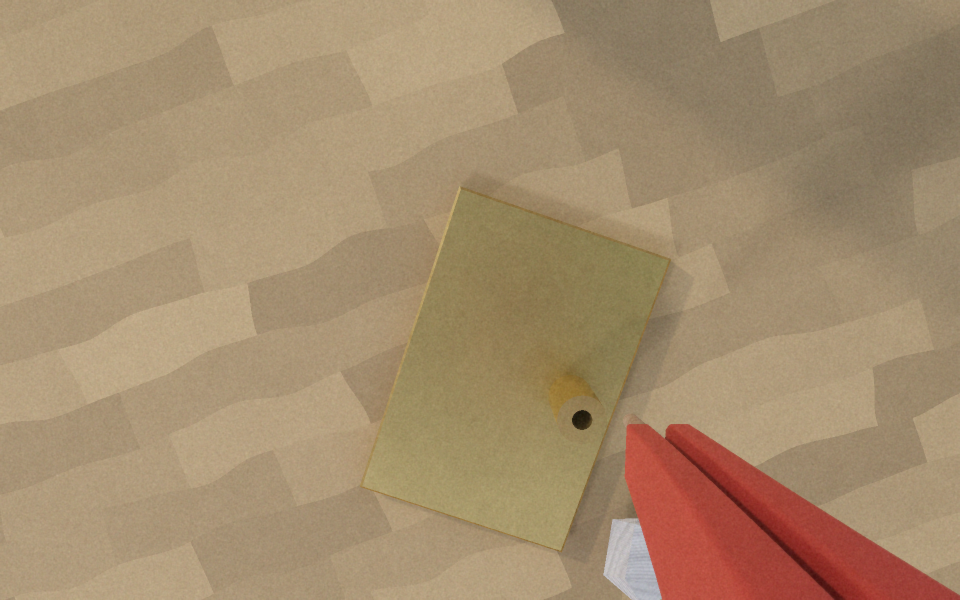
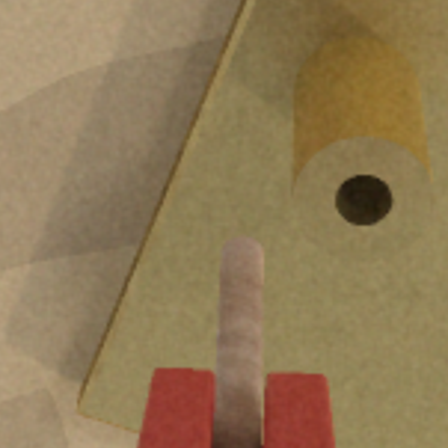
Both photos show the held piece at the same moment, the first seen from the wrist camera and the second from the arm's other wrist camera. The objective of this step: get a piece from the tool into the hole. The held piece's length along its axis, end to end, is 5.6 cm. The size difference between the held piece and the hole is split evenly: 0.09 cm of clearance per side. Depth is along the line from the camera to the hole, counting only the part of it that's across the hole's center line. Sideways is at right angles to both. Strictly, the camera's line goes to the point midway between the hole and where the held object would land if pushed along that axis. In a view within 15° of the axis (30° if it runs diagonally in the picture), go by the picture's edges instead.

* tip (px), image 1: (630, 420)
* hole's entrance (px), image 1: (582, 420)
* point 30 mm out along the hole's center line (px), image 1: (599, 454)
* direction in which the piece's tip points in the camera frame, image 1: [0.01, -0.02, 1.00]
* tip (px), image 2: (242, 252)
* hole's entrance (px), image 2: (363, 200)
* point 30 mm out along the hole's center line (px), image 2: (373, 349)
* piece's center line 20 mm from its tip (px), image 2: (238, 373)
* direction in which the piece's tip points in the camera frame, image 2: [-0.04, -0.55, 0.83]
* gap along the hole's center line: 8.3 mm
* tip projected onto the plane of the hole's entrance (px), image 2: (244, 214)
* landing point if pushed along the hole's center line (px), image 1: (624, 412)
